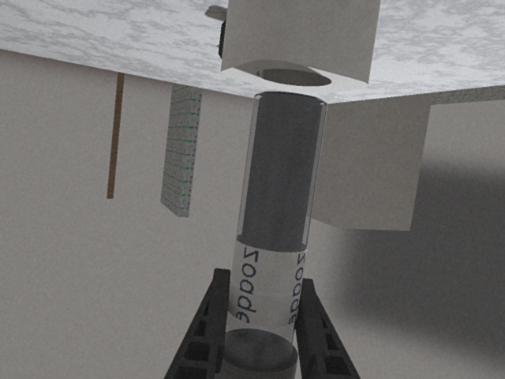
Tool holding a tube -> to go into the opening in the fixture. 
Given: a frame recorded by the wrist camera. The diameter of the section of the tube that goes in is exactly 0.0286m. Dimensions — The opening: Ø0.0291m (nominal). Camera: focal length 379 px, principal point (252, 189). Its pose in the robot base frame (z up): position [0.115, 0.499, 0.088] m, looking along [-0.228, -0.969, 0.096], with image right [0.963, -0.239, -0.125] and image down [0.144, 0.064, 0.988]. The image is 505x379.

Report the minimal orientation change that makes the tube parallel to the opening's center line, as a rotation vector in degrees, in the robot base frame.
[0, 0, 0]

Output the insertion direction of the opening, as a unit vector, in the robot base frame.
[0.00, 0.00, -1.00]

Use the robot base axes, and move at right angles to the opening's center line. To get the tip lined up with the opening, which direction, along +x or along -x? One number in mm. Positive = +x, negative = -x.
0.0

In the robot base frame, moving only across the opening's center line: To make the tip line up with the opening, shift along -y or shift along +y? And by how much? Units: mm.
0.0 mm

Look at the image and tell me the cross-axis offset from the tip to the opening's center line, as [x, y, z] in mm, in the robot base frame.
[0.0, 0.0, 0.0]

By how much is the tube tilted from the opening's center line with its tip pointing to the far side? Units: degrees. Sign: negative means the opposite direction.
0
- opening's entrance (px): (293, 78)
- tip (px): (291, 98)
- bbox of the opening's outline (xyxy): [256, 68, 331, 86]
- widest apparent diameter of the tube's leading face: 67 px
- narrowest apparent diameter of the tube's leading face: 10 px
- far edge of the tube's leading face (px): (290, 102)
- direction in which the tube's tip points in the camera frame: [0.13, -0.99, -0.10]
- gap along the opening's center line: 7.4 mm
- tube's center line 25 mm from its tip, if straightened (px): (282, 162)
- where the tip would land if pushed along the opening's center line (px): (293, 78)
